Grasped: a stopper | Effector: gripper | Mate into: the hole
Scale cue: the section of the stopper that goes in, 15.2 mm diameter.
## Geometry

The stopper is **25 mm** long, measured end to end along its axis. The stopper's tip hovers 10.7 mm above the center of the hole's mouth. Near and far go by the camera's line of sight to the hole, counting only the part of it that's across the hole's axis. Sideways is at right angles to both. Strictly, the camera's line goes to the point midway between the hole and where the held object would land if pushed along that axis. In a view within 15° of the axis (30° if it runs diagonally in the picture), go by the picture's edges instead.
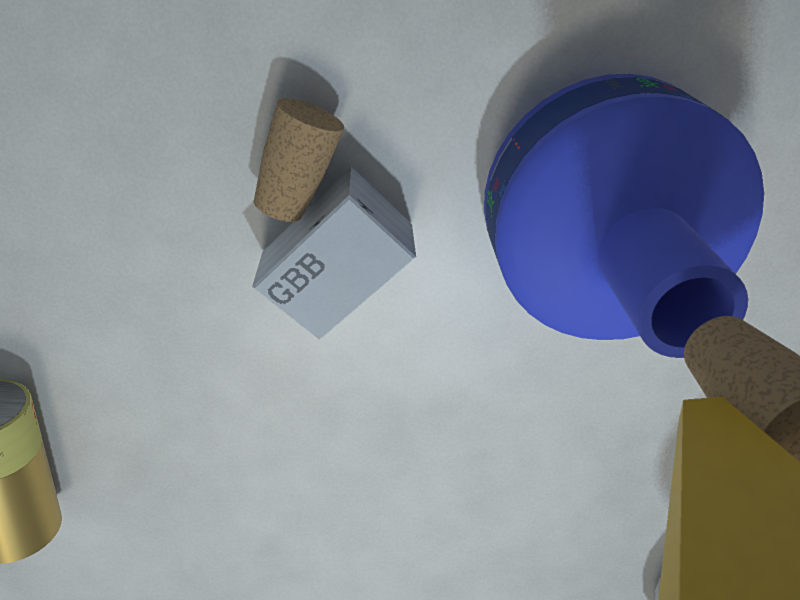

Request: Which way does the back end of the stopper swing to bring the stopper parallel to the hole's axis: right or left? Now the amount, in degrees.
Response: 5° left
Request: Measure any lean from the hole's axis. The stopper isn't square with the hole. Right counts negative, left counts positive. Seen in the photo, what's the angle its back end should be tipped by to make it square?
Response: 5°
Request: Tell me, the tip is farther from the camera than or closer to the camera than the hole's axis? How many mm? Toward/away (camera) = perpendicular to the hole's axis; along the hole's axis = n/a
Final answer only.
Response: 0.0 mm
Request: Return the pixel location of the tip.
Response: (717, 346)
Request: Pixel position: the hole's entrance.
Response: (692, 313)
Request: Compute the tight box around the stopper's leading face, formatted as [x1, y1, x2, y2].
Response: [684, 316, 751, 375]
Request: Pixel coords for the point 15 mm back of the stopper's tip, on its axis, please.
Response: (769, 397)
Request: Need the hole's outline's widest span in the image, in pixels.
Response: 87
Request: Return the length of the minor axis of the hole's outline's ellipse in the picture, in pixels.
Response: 64
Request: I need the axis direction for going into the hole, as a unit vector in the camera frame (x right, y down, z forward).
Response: [-0.04, -0.52, 0.86]
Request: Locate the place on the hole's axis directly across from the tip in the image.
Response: (717, 346)
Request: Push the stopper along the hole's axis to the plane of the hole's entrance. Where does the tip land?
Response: (692, 313)
